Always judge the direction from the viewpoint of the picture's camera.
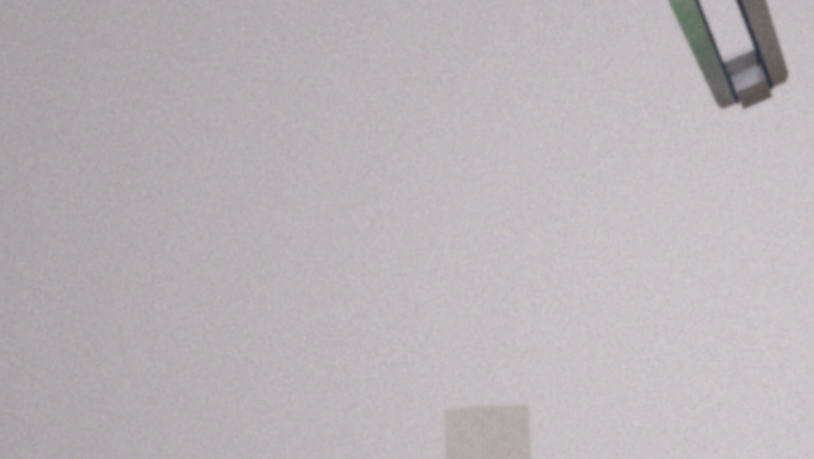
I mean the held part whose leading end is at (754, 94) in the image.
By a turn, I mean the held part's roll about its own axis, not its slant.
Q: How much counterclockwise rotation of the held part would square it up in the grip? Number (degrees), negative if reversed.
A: 0.0
